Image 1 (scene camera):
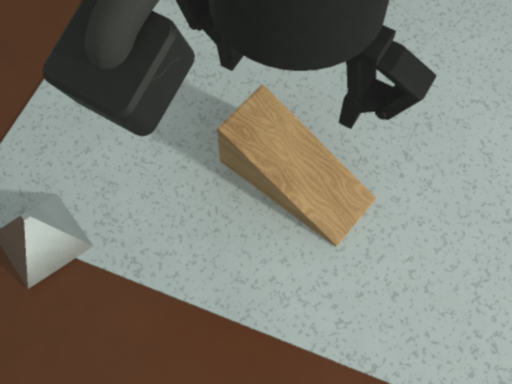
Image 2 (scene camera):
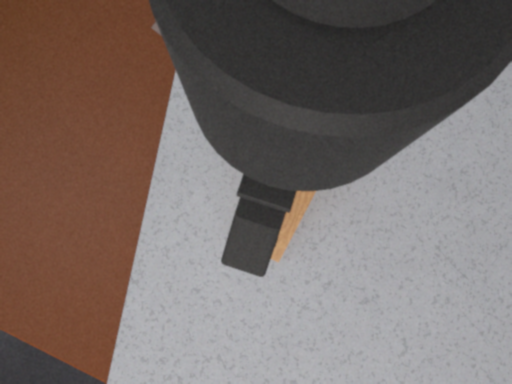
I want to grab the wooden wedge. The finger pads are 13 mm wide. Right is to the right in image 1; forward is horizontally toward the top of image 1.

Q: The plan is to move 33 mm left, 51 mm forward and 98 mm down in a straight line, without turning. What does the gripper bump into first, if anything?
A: The wooden wedge
